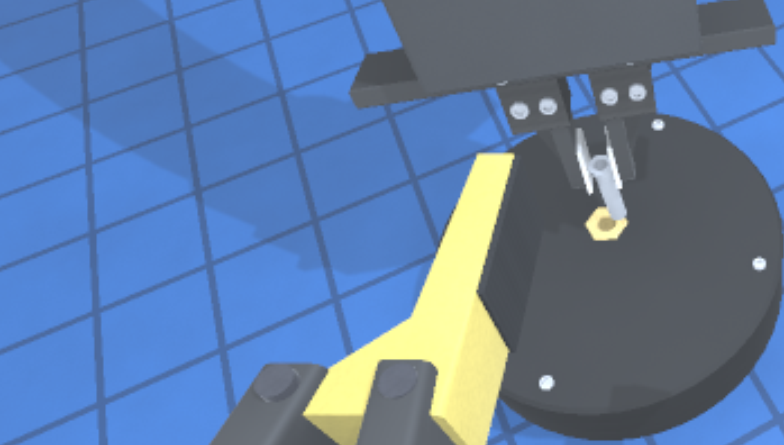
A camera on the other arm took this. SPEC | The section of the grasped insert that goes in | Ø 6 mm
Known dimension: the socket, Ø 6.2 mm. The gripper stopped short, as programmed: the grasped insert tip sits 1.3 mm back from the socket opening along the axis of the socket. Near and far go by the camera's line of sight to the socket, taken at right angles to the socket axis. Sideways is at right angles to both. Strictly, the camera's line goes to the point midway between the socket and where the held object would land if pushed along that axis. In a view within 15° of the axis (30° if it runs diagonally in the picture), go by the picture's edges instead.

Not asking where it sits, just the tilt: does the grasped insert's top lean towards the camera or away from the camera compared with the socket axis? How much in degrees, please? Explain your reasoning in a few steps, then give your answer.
If it were straight, the grasped insert would be seen about 35° from end-on
It's seen about 34° from end-on
Its top leans 35 - 34 = 1° towards the camera, so its tip points away from the camera
Answer: 1 degree towards
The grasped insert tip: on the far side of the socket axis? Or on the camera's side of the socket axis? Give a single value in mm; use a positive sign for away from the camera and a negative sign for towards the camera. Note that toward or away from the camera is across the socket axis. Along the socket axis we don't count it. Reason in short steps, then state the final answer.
Tip at (618, 213), socket at (606, 222)
Gap along the axis ≈ 1.3 mm
Pushed straight in, it lands at (618, 215)
Its miss has a component of 2.8 px away from the camera
Scale that way ≈ 2.27 px/mm
Offset = 2.8 / 2.27 = 1.2 mm
Answer: +1.2
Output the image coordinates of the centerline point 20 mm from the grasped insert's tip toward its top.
(606, 182)
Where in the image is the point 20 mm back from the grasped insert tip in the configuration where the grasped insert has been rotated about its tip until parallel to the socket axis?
(607, 180)
